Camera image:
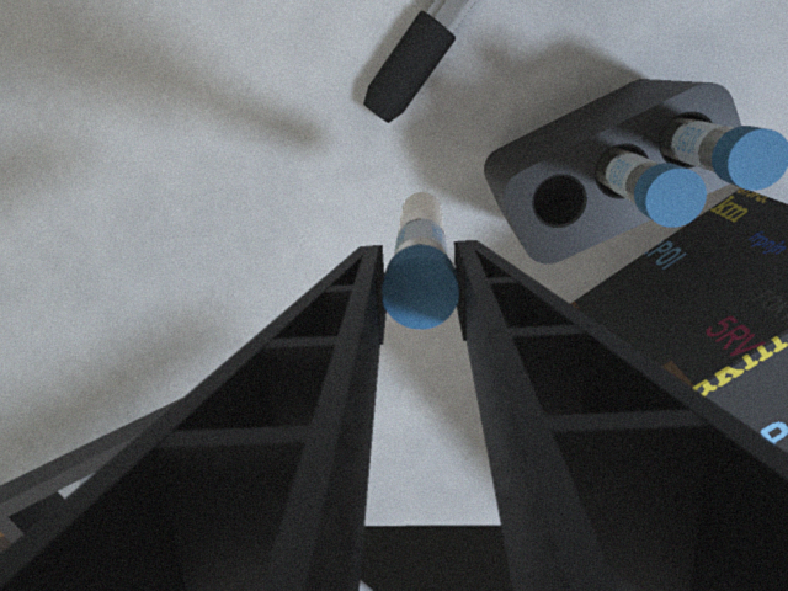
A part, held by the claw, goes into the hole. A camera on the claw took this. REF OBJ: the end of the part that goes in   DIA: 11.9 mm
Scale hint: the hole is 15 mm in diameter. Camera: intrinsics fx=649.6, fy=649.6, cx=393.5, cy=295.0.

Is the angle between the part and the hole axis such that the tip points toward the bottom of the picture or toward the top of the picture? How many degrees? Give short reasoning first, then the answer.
Tip at [421, 211]
50 mm back along its center line: [420, 257]
If it were straight, that would be at [425, 259]
The difference has a component of 1.9 px toward the top of the picture
At about 4.37 px/mm, that's 1.9 / 4.37 = 0.4 mm
Its rear end leans asin(0.4 / 50) = 0° that way
=> 0°
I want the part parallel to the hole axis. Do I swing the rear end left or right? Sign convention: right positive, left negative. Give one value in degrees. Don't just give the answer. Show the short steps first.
Tip at [421, 211]
50 mm back along its center line: [420, 257]
If it were straight, that would be at [425, 259]
The difference has a component of 5.0 px left
At about 4.55 px/mm, that's 5.0 / 4.55 = 1.1 mm
Its rear end leans asin(1.1 / 50) = 1° that way, so its tip points right
=> 1
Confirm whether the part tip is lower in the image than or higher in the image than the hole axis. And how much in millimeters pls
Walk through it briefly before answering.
Tip at [421, 211], hole at [559, 201]
Gap along the axis ≈ 9.3 mm
Pushed straight in, it lands at [421, 205]
Its miss has a component of 4.3 px toward the bottom of the picture
Scale that way ≈ 3.25 px/mm
Offset = 4.3 / 3.25 = 1.3 mm
=> 1.3 mm lower
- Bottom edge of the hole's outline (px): [557, 225]
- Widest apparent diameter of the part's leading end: 36 px
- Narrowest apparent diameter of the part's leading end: 36 px
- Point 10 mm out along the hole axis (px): [567, 208]
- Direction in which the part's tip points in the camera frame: [0.04, -0.33, 0.94]
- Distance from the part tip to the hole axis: 42.0 mm
